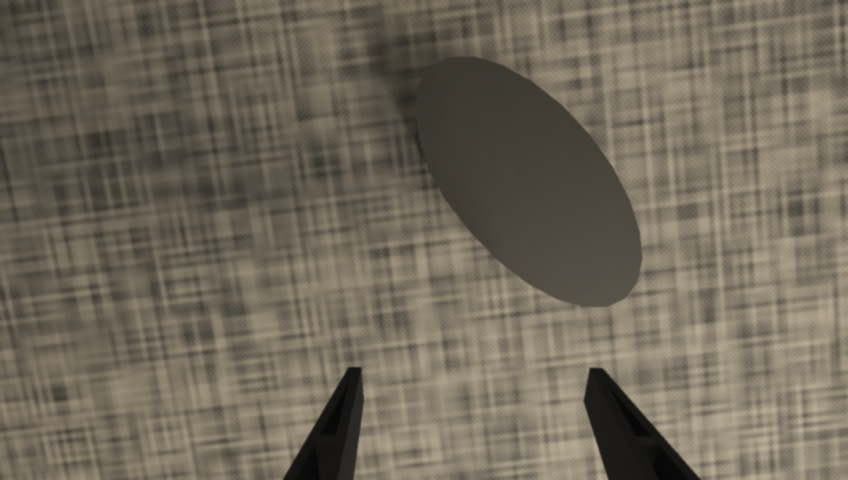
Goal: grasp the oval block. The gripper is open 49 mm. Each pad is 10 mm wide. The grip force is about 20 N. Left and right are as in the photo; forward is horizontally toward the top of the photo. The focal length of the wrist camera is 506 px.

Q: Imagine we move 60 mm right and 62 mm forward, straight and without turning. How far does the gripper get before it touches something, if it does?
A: All the way

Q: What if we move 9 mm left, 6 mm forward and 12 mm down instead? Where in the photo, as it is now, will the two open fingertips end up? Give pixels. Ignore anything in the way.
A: (332, 339) and (535, 340)

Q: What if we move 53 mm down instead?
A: (384, 319) and (536, 319)

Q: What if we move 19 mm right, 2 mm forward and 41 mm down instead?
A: (445, 322) and (609, 323)

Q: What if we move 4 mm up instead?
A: (360, 390) and (591, 391)

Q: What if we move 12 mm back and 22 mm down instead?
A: (374, 392) and (558, 393)

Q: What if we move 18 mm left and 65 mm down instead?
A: (334, 309) and (475, 310)

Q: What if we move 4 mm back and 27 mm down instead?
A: (376, 356) and (555, 357)
